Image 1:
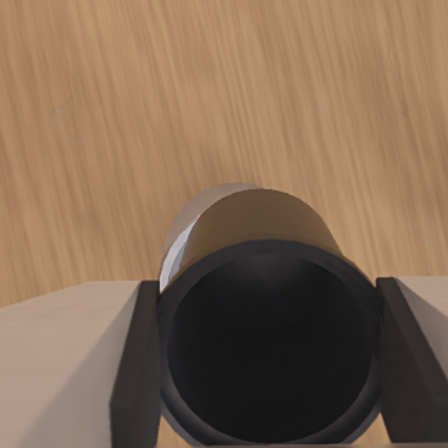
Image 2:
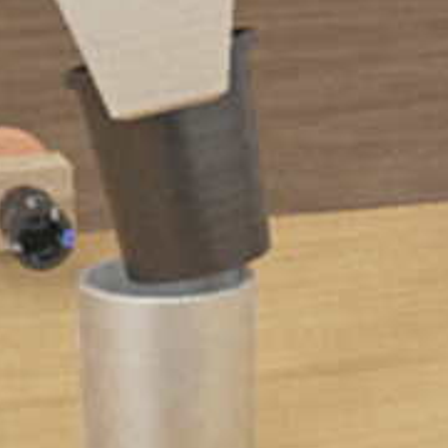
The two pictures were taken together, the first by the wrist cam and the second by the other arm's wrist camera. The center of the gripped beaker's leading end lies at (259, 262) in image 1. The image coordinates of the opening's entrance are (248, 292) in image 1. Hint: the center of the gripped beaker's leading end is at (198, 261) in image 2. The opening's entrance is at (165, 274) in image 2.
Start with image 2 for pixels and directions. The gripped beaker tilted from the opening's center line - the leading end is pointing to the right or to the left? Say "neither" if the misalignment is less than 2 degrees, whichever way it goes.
right
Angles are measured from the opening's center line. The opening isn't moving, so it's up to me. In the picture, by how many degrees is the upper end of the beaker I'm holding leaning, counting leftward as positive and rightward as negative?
11°
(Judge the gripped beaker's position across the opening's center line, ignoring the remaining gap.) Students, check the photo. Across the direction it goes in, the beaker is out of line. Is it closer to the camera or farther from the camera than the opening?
Closer
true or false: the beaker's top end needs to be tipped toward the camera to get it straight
true
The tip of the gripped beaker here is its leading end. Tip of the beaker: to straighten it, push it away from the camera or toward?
Away
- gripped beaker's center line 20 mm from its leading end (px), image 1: (265, 316)
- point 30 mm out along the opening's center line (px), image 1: (264, 345)
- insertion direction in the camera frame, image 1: [-0.02, -0.03, 1.00]
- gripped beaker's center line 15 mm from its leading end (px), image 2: (179, 165)
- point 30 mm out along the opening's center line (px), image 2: (162, 75)
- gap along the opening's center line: 2.3 mm
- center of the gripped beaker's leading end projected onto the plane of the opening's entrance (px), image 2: (198, 275)
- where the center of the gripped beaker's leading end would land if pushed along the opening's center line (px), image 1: (258, 259)
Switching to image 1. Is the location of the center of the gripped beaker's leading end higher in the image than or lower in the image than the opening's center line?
higher
